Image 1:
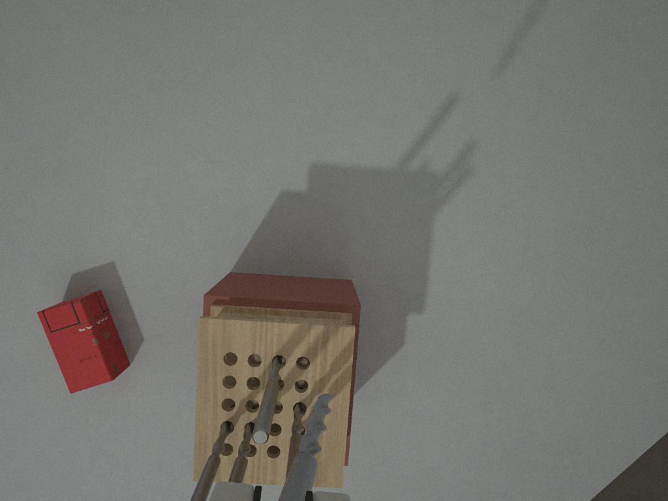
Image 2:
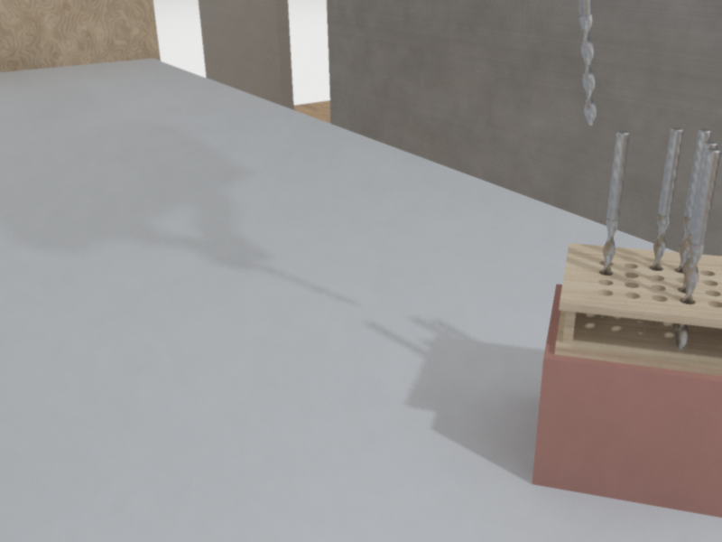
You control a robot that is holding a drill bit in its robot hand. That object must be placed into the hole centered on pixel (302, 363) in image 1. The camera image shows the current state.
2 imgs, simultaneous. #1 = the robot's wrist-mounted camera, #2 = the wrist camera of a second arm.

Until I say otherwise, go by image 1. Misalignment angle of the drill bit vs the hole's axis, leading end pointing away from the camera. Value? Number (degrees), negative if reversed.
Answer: 8
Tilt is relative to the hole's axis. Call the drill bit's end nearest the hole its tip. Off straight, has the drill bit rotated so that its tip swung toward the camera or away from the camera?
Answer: Away from the camera
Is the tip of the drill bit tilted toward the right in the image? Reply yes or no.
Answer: yes
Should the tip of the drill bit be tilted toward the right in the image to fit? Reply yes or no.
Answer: no
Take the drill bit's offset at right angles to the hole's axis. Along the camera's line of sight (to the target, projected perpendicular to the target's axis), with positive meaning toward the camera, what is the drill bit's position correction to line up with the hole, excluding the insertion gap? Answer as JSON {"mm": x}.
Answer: {"mm": -9.8}
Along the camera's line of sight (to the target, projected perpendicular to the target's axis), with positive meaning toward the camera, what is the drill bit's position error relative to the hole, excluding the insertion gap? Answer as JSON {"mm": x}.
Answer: {"mm": 9.8}
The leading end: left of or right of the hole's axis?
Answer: right
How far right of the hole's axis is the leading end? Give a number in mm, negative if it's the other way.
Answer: 6.8
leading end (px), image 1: (326, 397)
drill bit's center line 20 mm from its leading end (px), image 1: (316, 429)
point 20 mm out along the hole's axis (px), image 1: (300, 388)
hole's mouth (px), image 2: (606, 263)
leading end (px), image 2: (590, 123)
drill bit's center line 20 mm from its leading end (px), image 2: (588, 62)
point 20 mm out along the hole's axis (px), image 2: (613, 208)
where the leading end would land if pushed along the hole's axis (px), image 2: (577, 253)
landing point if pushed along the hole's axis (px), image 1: (324, 335)
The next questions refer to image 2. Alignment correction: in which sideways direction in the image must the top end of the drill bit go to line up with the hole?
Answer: Right
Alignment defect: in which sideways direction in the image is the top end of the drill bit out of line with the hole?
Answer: Left
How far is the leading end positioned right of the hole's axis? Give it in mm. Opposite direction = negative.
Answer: -10.1
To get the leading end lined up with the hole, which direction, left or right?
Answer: right
